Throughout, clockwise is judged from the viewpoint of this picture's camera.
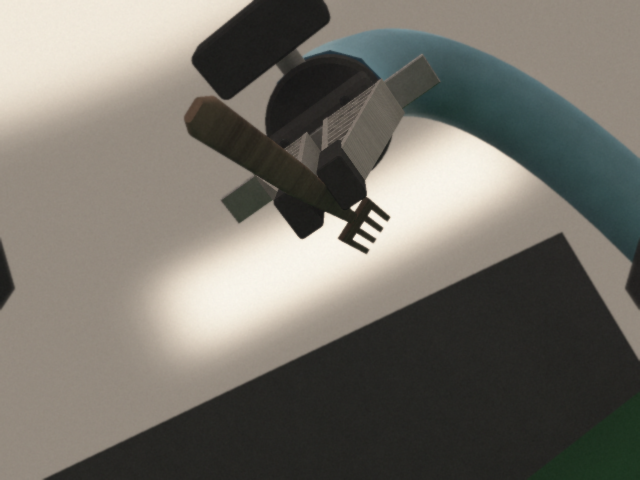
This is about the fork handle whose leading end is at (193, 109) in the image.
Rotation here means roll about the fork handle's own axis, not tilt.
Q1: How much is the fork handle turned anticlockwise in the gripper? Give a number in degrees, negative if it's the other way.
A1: 25
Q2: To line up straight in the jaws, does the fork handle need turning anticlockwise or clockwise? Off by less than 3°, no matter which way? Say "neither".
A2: clockwise
